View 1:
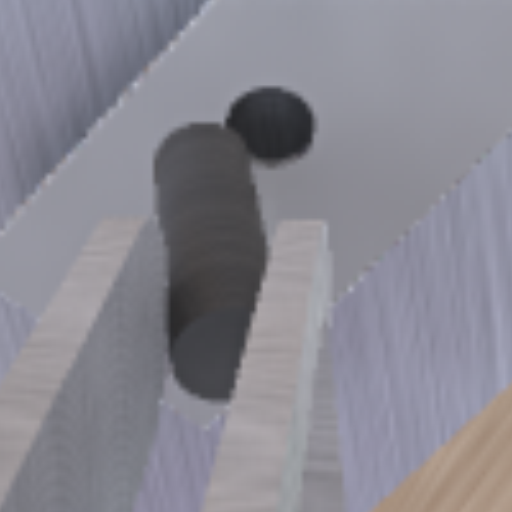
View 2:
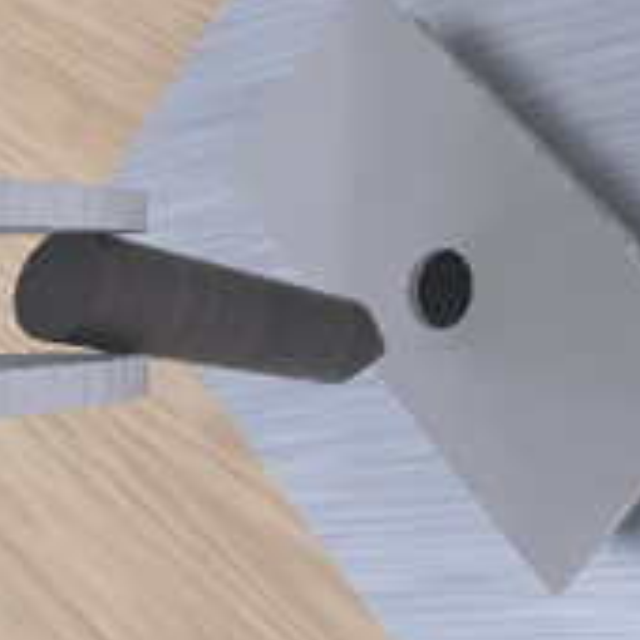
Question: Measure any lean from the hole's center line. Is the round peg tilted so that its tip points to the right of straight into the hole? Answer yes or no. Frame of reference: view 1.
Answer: no
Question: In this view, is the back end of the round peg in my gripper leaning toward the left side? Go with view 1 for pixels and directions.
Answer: No
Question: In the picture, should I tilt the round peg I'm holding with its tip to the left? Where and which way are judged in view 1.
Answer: No
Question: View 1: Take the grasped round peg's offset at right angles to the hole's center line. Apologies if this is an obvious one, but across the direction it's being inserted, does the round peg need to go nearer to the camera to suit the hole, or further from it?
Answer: further
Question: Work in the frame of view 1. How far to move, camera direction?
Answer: 2 mm away from the camera.
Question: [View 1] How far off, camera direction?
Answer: 2 mm too close to the camera.
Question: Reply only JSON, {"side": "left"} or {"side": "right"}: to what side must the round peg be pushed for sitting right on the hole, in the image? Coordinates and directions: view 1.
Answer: {"side": "right"}
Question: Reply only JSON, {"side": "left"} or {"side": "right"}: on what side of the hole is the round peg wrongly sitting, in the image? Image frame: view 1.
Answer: {"side": "left"}
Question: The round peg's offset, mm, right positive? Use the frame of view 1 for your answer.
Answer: -8 mm
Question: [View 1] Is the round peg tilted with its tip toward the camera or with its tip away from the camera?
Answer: It's tilted 2° with its tip toward the camera.
